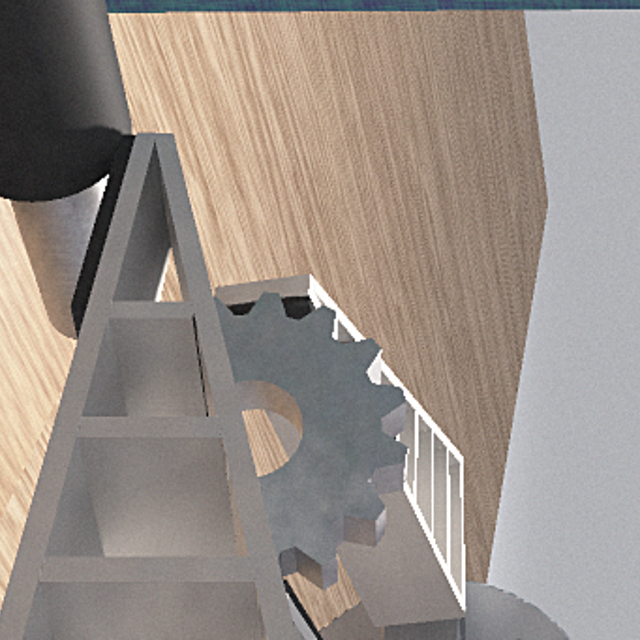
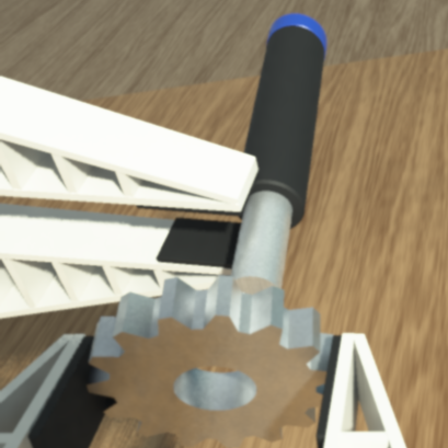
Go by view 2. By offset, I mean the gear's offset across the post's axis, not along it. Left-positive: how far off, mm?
4.7 mm
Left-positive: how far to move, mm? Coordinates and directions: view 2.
-4.7 mm
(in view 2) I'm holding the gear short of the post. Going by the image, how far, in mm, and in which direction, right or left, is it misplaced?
4.7 mm, left
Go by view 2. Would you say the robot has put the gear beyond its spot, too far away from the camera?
No
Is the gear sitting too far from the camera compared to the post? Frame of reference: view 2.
No
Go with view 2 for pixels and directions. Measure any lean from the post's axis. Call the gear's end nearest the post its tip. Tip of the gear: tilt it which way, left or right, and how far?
4° to the right
